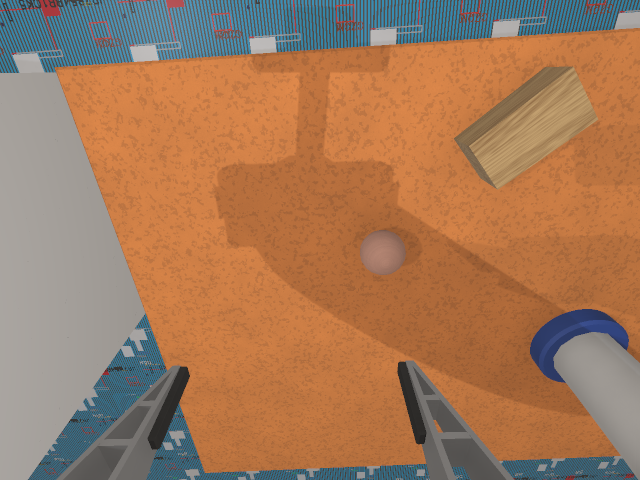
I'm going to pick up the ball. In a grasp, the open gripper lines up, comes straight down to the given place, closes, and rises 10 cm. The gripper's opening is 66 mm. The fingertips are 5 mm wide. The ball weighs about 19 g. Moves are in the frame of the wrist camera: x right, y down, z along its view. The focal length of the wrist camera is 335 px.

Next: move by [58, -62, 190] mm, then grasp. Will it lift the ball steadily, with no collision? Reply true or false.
false

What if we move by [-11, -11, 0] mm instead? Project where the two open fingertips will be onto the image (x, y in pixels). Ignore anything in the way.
[153, 337] and [361, 332]

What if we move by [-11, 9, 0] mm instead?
[153, 398] and [361, 393]

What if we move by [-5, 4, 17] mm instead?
[194, 363] and [373, 359]
